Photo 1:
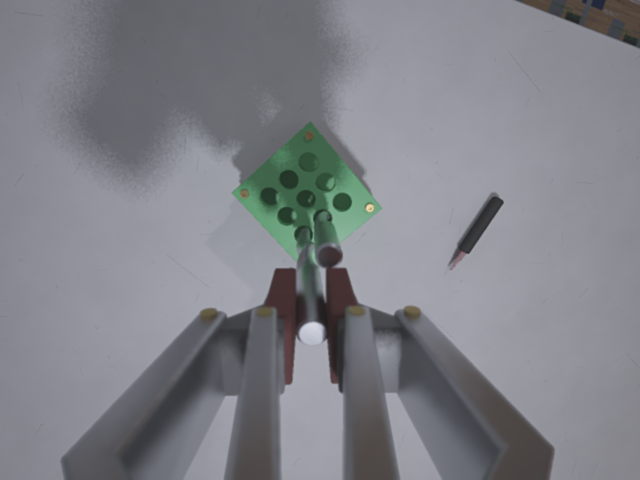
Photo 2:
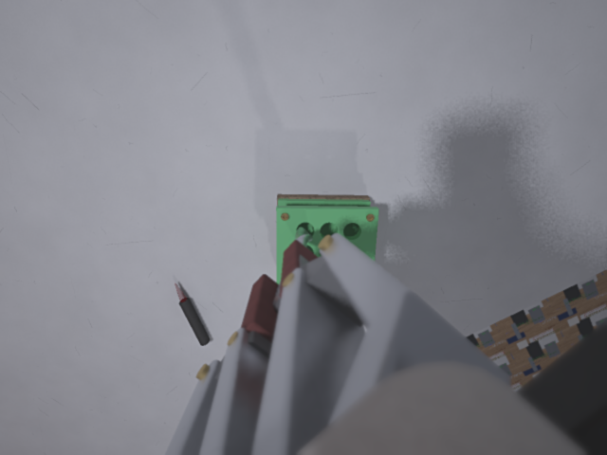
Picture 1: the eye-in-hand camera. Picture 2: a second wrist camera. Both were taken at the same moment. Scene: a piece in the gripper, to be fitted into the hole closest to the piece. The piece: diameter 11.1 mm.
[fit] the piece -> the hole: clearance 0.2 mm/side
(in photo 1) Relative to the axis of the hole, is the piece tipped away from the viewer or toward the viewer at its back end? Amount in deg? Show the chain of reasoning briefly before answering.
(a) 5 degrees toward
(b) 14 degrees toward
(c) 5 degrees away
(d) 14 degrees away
Leading end at (305, 235)
50 mm back along its center line: (308, 275)
If it were straight, that would be at (304, 266)
The difference has a component of 9.1 px away from the viewer
At about 2.12 px/mm, that's 9.1 / 2.12 = 4.3 mm
Its back end leans asin(4.3 / 50) = 5° that way, so its leading end points toward the viewer
Answer: c
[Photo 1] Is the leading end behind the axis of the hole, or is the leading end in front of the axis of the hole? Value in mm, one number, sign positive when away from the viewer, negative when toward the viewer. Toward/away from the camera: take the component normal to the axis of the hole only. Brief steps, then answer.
Photo 1: leading end at (305, 235), hole at (303, 234)
Photo 2: leading end at (304, 234), hole at (305, 230)
Let g be the gap along the axis, d the offset away from photo 1's camera, and s the offset to the right in photo 1
s ≈ 1.2 mm
In photo 1 it looks 0.5 mm out along the axis: 0.27 g + 0.96 d - 0.01 s = 0.5
In photo 2 it looks 2.0 mm out along the axis: 0.29 g - 0.76 d + 0.58 s = 2.0
Solving: g = 3.4 mm, d = -0.4 mm
Answer: -0.4
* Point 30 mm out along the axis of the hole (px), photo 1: (302, 250)
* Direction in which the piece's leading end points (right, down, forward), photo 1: [-0.06, -0.34, 0.94]
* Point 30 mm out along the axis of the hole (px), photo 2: (307, 247)
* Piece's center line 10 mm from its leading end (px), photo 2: (303, 238)
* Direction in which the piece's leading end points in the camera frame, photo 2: [0.07, -0.22, 0.97]
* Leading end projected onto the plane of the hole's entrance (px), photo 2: (304, 232)
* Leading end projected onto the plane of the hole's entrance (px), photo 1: (305, 234)
